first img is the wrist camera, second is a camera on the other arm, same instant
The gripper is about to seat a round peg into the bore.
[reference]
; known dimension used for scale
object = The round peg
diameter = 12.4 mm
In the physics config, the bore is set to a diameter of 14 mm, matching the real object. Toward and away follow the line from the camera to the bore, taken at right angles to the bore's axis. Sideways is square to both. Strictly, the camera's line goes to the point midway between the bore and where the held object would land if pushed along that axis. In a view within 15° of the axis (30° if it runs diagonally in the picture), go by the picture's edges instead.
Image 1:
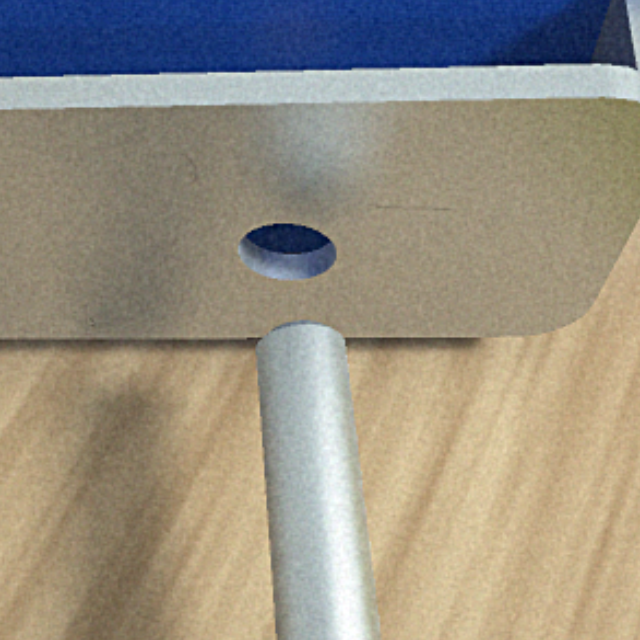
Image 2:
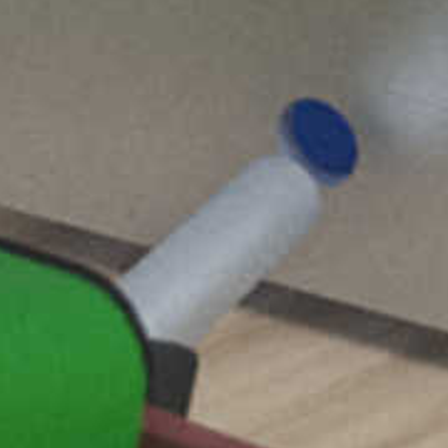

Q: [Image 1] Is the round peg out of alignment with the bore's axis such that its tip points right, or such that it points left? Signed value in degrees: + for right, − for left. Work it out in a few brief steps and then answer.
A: Tip at (299, 337)
30 mm back along its center line: (320, 550)
If it were straight, that would be at (291, 552)
The difference has a component of 28.4 px right
At about 8.06 px/mm, that's 28.4 / 8.06 = 3.5 mm
Its rear end leans asin(3.5 / 30) = 7° that way, so its tip points left
=> -7
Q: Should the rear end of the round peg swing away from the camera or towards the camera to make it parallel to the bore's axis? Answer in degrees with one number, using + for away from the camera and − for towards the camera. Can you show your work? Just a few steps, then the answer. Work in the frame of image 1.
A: If it were straight, the round peg would be seen about 62° from end-on
It's seen about 61° from end-on
Its rear end leans 62 - 61 = 1° towards the camera, so its tip points away from the camera
=> 1
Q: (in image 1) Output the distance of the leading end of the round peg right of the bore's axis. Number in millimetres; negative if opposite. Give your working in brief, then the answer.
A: Tip at (299, 337), bore at (287, 253)
Gap along the axis ≈ 12.1 mm
Pushed straight in, it lands at (302, 262)
Its miss has a component of 15.4 px right
Scale that way ≈ 6.99 px/mm
Offset = 15.4 / 6.99 = 2.2 mm
=> 2.2
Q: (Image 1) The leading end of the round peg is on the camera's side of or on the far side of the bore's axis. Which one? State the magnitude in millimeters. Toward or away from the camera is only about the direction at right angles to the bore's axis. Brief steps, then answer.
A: Image 1: tip at (299, 337), bore at (287, 253)
Image 2: tip at (284, 192), bore at (316, 143)
Let g be the gap along the axis, d the offset away from image 1's camera, and s the offset to the right in image 1
s ≈ 2.2 mm
In image 1 it looks 11.3 mm out along the axis: 0.83 g + 0.55 d - 0.01 s = 11.3
In image 2 it looks 3.1 mm across the axis (down is positive): 0.67 d + 0.74 s = 3.1
Solving: g = 12.2 mm, d = 2.2 mm
=> Far side, 2.2 mm
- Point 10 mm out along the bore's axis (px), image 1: (284, 315)
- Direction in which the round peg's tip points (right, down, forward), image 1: [-0.10, -0.92, 0.39]
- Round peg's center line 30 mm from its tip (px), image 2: (186, 285)
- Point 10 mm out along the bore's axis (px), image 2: (280, 168)
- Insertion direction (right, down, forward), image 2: [0.53, -0.42, 0.73]
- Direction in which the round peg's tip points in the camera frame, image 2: [0.43, -0.43, 0.79]
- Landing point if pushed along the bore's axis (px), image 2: (328, 160)
